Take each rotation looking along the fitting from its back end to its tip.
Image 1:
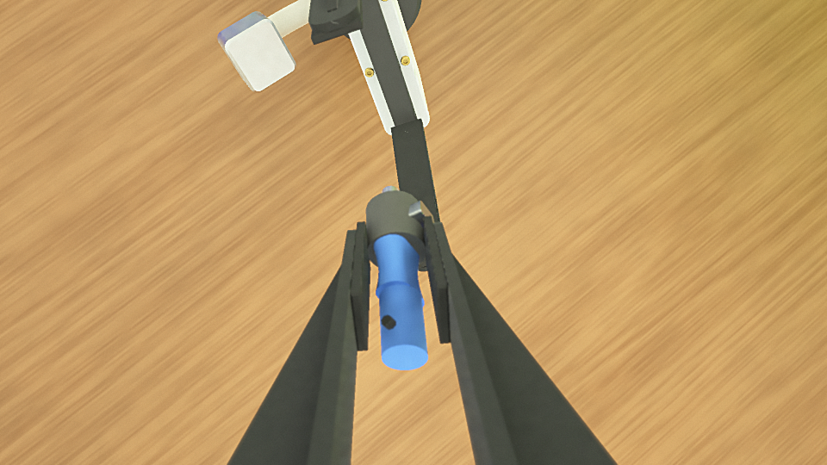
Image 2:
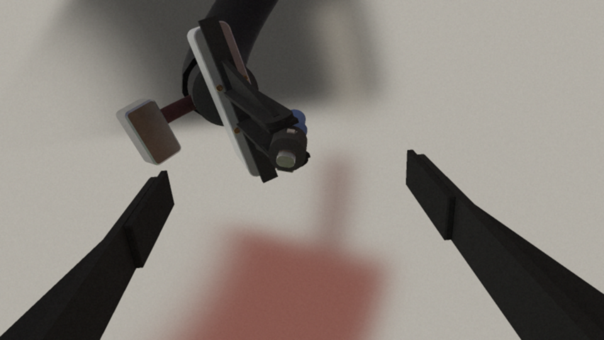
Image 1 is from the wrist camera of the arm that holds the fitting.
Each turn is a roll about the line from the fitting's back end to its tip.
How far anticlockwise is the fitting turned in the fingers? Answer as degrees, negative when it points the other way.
26
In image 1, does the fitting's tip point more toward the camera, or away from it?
Away
